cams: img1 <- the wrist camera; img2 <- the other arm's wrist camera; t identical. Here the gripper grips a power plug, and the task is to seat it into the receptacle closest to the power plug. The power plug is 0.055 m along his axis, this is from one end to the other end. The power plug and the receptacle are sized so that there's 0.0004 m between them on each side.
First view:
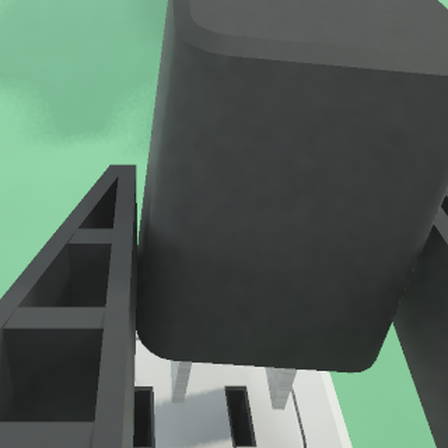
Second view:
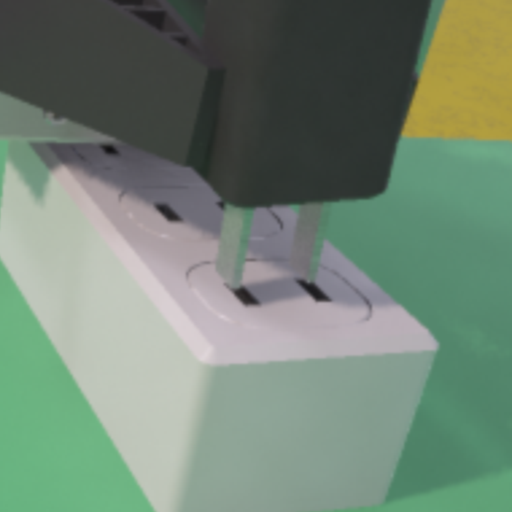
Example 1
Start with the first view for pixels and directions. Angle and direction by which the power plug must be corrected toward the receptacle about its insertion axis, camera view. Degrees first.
2° counterclockwise

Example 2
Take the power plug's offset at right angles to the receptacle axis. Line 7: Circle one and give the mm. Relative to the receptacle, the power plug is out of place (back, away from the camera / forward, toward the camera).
Back, away from the camera, 2.7 mm

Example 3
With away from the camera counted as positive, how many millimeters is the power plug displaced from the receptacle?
2.7 mm

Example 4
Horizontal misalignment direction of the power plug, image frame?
right

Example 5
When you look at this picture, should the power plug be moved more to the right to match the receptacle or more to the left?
left

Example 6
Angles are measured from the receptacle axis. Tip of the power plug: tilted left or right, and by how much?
Left by 4°

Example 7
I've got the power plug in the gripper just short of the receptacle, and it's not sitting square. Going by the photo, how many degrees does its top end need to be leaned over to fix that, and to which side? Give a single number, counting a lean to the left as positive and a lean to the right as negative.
4°
